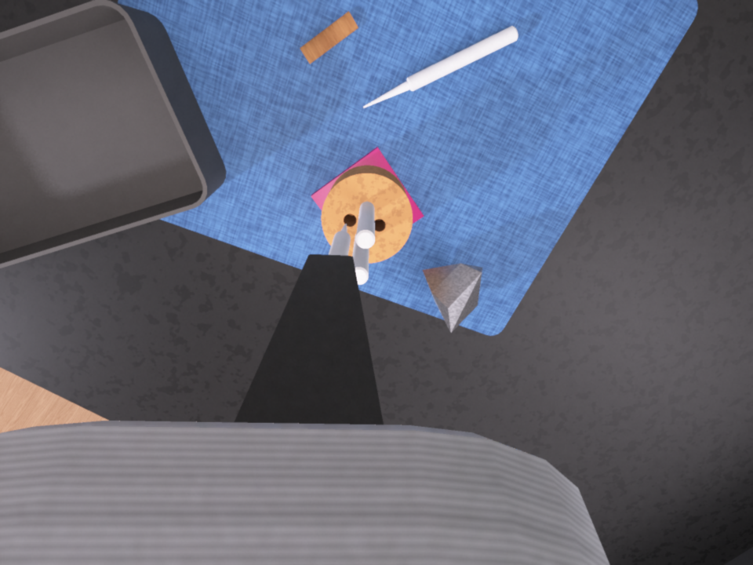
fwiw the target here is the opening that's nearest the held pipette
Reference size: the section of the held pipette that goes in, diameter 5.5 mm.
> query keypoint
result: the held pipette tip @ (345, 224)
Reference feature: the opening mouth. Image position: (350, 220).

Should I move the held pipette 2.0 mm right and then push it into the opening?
Yes. It's already straight, so go ahead.
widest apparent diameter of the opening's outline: 13 px
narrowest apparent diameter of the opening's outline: 13 px
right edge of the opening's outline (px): (356, 220)
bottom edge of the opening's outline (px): (350, 226)
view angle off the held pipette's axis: 14 degrees
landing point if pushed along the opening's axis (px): (346, 220)
